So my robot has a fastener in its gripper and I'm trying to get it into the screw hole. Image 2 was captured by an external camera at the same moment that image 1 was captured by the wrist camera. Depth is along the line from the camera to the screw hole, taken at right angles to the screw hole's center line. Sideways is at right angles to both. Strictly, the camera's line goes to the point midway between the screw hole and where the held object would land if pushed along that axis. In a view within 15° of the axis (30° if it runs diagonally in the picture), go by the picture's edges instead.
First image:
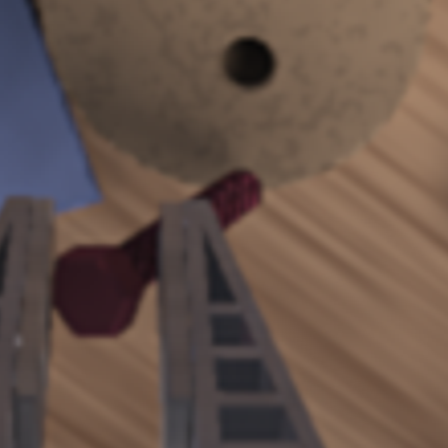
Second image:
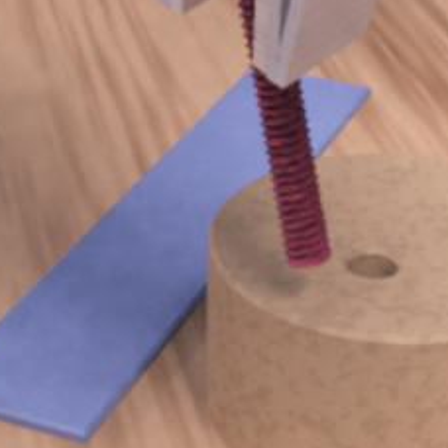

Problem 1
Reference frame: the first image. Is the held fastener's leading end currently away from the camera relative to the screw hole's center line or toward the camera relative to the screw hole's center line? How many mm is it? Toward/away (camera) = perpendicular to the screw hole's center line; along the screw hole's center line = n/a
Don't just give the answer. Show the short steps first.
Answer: The first image: tip at (243, 189), screw hole at (247, 62)
The second image: tip at (309, 259), screw hole at (372, 262)
Let g be the gap along the axis, d the offset away from the first image's camera, and s the offset to the right in the first image
s ≈ 7.1 mm
In the first image it looks 14.2 mm out along the axis: 0.28 g + 0.96 d - 0.06 s = 14.2
In the second image it looks -0.2 mm out along the axis: 0.86 g - 0.25 d - 0.45 s = -0.2
Solving: g = 7.3 mm, d = 13.1 mm
Answer: away, 13.1 mm
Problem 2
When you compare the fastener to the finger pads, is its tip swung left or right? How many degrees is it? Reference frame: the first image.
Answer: right, 29°
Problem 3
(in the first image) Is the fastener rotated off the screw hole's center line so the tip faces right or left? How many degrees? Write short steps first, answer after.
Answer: Tip at (243, 189)
30 mm back along its center line: (131, 266)
If it were straight, that would be at (203, 276)
The difference has a component of 67.7 px left
At about 9.04 px/mm, that's 67.7 / 9.04 = 7.5 mm
Its back end leans asin(7.5 / 30) = 14° that way, so its tip points right
Answer: right, 14°
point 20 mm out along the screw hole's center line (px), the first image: (222, 104)
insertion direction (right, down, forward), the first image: [0.20, -0.13, 0.97]
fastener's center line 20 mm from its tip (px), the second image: (281, 107)
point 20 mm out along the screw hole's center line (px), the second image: (383, 128)
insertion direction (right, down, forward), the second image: [-0.01, 0.80, 0.60]
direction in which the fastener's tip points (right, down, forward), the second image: [0.19, 0.88, 0.43]
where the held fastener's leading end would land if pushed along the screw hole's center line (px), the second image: (306, 308)
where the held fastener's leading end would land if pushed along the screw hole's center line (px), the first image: (251, 171)
